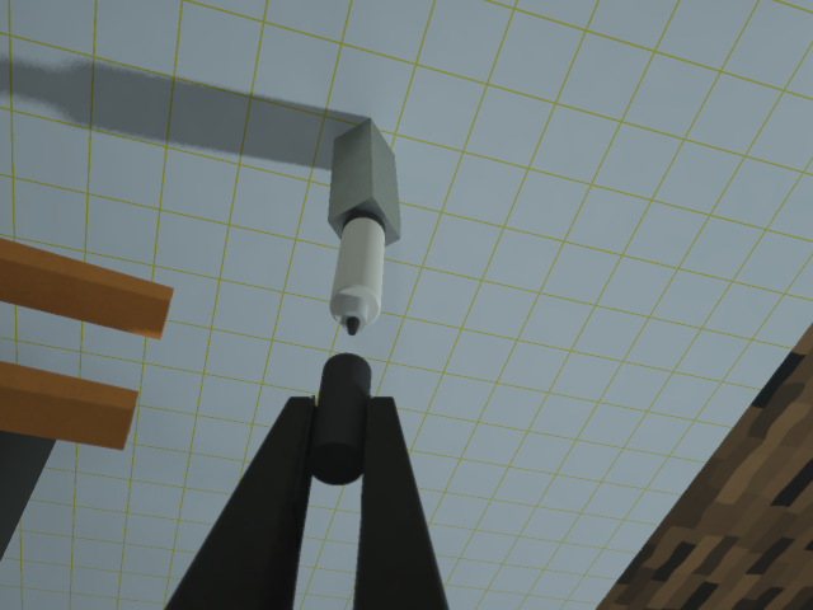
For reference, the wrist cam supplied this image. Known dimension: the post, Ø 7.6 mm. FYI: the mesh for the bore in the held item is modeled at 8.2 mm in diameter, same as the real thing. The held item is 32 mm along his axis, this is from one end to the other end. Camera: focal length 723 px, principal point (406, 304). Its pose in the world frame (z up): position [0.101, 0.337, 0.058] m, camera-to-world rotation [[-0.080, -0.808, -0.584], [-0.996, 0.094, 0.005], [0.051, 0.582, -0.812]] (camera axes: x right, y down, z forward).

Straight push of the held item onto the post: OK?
Yes. It's lined up and straight, so guide it straight on.

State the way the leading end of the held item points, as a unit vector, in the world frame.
[-0.09, -0.04, -0.99]

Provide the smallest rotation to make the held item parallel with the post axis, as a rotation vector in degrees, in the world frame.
[0, 0, 0]

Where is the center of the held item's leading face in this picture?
(347, 372)

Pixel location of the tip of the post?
(352, 332)

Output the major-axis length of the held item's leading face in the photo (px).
49

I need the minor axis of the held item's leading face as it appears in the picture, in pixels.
39

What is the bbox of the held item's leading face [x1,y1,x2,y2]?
[322, 352, 371, 391]

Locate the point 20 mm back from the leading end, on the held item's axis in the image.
(340, 426)

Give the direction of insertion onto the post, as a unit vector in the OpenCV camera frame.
[0.00, -0.51, 0.86]

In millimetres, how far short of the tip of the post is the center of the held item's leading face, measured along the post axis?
18.0 mm

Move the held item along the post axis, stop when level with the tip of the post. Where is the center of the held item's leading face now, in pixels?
(352, 332)

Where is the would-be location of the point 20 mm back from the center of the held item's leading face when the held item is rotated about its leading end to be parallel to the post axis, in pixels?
(340, 426)
